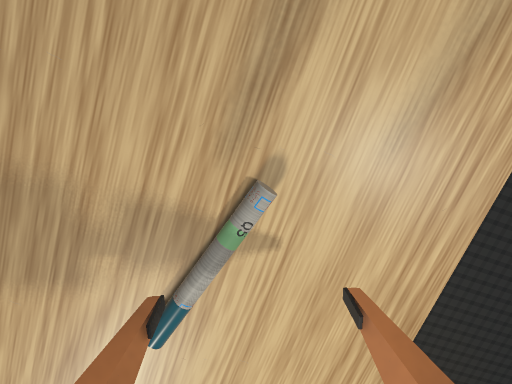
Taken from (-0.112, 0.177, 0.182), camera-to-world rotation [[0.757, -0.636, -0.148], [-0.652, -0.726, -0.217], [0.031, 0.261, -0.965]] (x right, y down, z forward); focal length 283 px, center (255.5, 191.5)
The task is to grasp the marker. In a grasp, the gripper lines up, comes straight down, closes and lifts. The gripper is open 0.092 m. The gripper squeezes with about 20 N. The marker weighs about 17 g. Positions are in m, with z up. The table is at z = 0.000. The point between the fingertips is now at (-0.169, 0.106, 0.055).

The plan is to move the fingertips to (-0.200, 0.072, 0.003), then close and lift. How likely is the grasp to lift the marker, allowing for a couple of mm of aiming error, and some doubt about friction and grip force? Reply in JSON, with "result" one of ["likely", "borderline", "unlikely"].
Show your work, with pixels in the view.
Open fingertips: (188, 310) and (313, 304)
Their height above the table: 0.003 m
Way in: a finger hits the marker at (175, 319).
Answer: {"result": "unlikely"}

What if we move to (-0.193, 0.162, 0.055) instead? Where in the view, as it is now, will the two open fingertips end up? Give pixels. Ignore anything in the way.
(47, 256) and (237, 248)

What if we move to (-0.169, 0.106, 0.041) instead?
(171, 285) and (334, 278)

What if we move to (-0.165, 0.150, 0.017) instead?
(134, 211) and (285, 206)

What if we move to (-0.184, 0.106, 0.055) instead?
(144, 317) and (320, 309)

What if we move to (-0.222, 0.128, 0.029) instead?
(89, 300) and (240, 294)

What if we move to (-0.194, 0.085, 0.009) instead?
(179, 299) and (310, 293)

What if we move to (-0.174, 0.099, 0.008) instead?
(186, 267) and (320, 262)

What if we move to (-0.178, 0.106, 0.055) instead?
(152, 311) and (328, 303)
